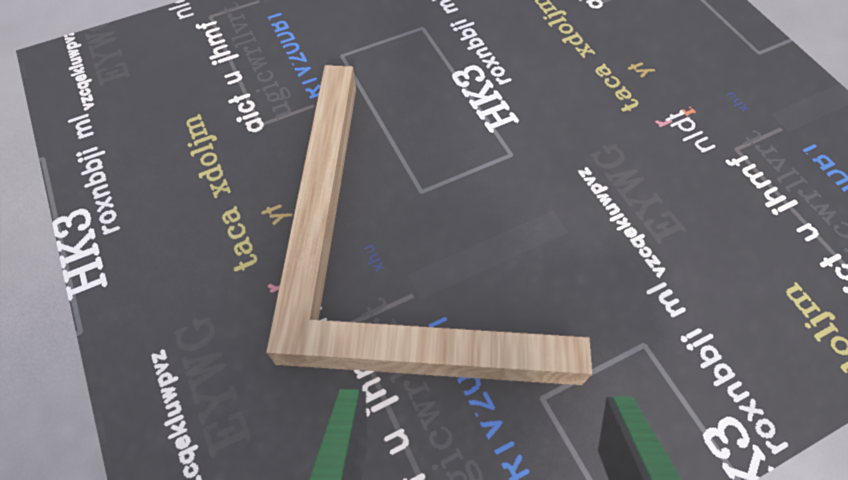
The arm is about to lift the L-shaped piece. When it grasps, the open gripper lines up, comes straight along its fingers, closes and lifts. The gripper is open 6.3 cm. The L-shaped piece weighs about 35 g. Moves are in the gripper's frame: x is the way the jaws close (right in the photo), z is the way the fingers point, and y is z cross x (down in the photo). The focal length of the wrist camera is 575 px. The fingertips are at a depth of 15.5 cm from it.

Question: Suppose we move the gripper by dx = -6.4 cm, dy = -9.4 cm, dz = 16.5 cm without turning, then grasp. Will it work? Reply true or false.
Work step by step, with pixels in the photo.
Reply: Open fingertips: [268, 27] and [399, 29]
Their height above the table: 3.4 cm
Way in: clear.
Between the pads: nothing. They close 1.5 cm to the side of it.
Answer: false
